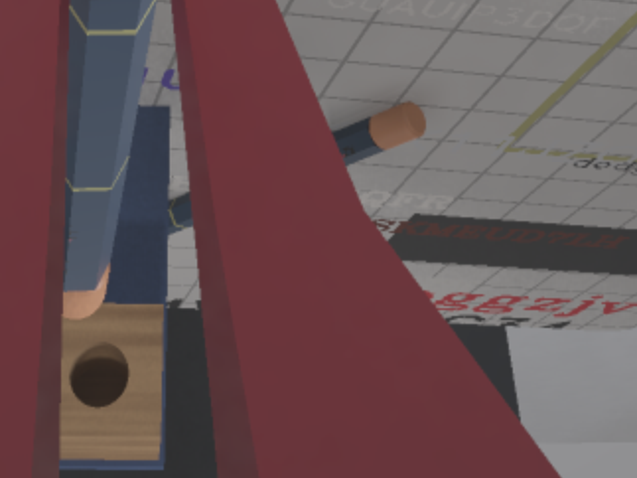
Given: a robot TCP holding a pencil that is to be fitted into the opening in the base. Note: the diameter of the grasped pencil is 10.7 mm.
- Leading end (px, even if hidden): (76, 289)
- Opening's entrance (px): (99, 374)
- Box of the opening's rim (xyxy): [69, 341, 128, 407]
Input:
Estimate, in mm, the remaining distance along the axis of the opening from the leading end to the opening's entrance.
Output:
Can't tell exactly from nearly end-on: probably 70 to 101 mm. A side view would help.
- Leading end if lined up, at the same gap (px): (89, 270)
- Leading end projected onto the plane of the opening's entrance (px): (88, 389)
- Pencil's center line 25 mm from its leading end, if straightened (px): (70, 244)
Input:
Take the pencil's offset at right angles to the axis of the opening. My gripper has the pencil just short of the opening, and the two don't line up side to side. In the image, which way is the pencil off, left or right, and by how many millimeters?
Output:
Left, 2.3 mm
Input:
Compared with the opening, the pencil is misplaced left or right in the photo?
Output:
Left
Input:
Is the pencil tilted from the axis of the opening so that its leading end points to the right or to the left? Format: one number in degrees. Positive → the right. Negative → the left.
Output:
-4
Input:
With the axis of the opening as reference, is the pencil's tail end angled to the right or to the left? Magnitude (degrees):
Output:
4 degrees right
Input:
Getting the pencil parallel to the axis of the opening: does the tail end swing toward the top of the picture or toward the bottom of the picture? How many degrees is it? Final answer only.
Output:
1 degree down
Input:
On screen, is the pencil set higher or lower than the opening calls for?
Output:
lower
